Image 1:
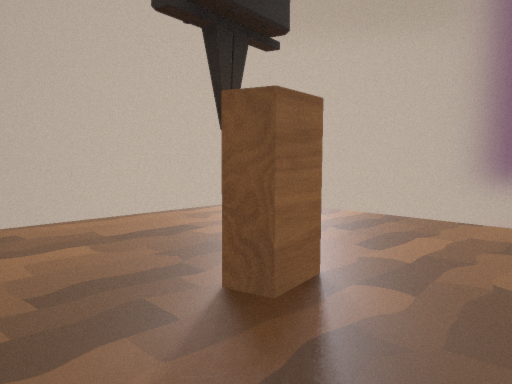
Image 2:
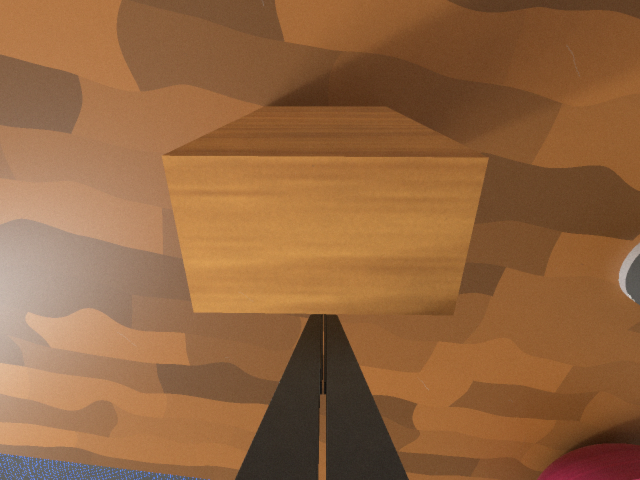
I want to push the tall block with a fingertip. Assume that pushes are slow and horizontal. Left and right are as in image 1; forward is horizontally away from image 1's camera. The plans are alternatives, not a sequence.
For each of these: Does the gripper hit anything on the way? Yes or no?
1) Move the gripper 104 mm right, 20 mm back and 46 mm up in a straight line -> Yes
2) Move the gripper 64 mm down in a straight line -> Yes
